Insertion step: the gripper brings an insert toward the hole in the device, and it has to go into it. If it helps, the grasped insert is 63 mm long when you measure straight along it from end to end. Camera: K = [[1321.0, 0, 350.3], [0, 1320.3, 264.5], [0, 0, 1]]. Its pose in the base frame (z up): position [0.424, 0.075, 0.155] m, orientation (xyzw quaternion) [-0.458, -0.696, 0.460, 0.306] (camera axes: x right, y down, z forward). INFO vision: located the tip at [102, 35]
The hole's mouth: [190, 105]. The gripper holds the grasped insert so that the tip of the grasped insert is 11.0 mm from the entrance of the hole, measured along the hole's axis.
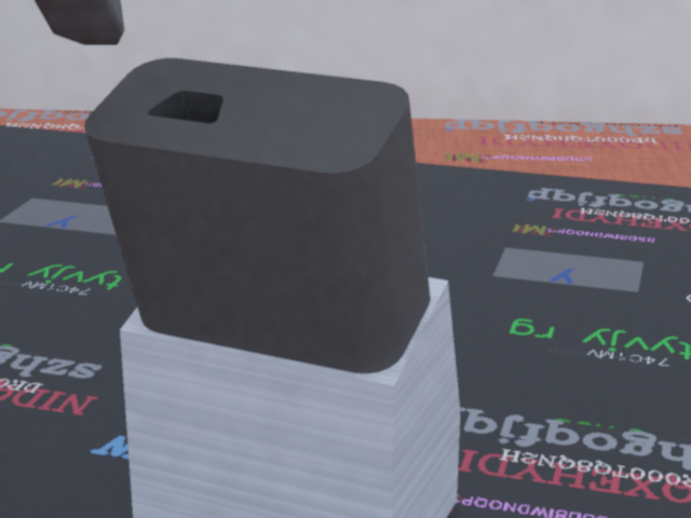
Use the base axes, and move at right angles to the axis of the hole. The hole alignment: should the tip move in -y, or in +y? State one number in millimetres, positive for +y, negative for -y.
15.6
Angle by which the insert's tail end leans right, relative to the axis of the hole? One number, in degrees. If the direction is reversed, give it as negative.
-8
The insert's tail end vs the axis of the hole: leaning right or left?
left
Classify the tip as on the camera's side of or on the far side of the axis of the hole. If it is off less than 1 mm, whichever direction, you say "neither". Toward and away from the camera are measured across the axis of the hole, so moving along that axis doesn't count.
far side
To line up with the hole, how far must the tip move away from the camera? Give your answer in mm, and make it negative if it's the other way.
-10.6
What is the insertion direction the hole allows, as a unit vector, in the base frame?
[-0.31, 0.00, -0.95]
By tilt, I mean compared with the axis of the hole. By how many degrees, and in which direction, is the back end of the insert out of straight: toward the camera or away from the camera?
20°, toward the camera
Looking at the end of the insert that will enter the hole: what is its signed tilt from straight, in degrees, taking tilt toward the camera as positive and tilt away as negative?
-20°
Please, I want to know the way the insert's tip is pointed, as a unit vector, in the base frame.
[-0.63, -0.09, -0.77]
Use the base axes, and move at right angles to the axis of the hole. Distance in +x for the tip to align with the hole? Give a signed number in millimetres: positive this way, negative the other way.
1.6
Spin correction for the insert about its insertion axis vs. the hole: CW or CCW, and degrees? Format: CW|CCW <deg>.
CW 12
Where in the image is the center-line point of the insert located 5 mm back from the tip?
[92, 17]
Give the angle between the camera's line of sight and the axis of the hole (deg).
59°
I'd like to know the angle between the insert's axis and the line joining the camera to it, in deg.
43°
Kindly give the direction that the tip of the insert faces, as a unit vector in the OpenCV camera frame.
[0.16, 0.47, 0.87]
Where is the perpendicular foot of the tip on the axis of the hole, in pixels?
[177, 50]
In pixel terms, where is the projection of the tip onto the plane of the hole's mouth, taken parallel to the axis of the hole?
[117, 90]
